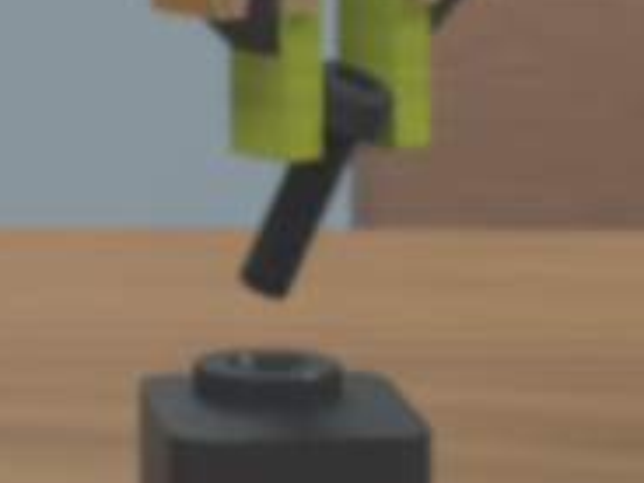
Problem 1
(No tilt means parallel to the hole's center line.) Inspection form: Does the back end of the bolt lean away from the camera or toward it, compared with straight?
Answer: The back end leans 13° toward the camera.
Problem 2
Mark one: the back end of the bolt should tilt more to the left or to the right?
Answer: left
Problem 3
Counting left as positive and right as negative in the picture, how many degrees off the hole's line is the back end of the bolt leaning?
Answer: -23°
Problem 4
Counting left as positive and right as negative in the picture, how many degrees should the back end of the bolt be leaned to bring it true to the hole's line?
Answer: 23°
